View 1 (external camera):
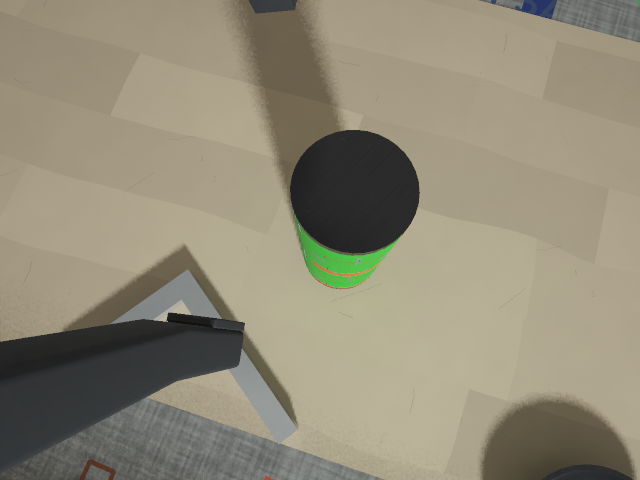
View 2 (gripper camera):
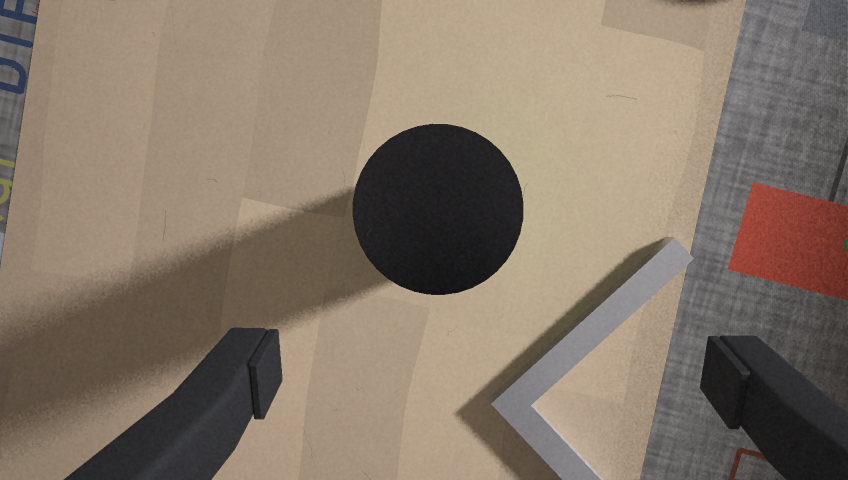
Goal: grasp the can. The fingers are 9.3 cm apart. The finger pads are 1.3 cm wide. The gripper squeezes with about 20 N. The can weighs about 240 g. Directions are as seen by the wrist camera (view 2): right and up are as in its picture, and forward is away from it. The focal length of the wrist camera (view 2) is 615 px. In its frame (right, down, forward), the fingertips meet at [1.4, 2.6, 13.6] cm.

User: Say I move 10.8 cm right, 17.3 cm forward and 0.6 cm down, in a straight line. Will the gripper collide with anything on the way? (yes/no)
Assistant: no

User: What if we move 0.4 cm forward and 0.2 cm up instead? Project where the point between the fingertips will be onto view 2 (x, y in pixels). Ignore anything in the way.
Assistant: [487, 346]

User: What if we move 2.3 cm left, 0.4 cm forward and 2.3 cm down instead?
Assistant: [384, 456]
